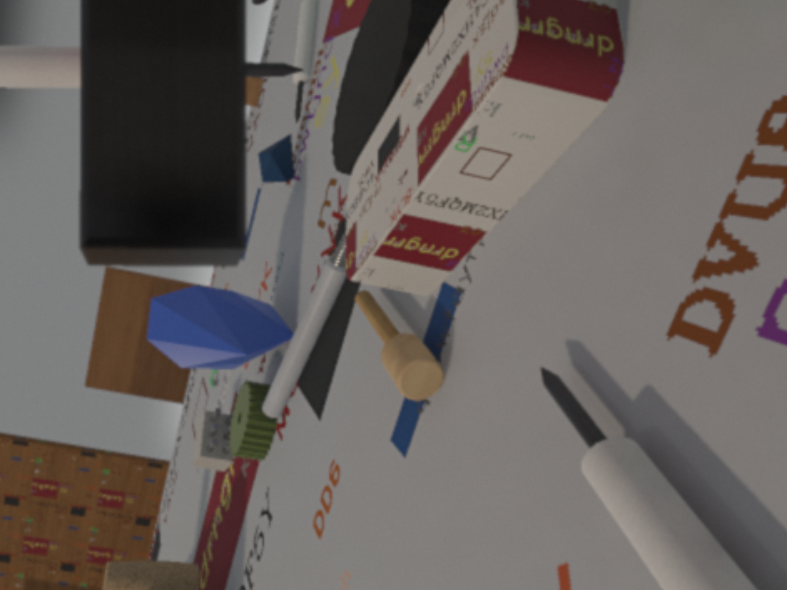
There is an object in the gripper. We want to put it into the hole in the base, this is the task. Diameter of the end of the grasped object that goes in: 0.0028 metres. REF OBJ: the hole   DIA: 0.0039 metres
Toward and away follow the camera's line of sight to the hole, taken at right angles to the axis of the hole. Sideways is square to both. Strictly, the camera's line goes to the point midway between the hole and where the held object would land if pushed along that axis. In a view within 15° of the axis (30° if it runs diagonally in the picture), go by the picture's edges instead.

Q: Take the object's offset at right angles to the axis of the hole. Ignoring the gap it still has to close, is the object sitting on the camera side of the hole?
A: No
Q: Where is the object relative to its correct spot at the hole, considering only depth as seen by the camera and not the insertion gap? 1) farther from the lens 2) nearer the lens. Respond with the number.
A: 1
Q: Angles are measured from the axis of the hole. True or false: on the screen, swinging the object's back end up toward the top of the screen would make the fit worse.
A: False
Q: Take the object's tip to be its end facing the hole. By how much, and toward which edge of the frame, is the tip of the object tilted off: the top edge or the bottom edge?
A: 11° toward the top edge
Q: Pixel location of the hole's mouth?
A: (418, 95)
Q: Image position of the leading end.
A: (302, 70)
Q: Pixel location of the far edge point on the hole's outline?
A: (415, 94)
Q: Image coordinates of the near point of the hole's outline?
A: (421, 95)
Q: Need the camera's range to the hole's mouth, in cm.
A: 18.2 cm
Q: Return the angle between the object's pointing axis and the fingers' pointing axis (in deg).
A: 90
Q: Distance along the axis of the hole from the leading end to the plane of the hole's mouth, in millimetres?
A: 24.9 mm
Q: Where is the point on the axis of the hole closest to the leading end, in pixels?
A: (306, 68)
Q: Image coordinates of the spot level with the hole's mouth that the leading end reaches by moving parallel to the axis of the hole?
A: (412, 96)
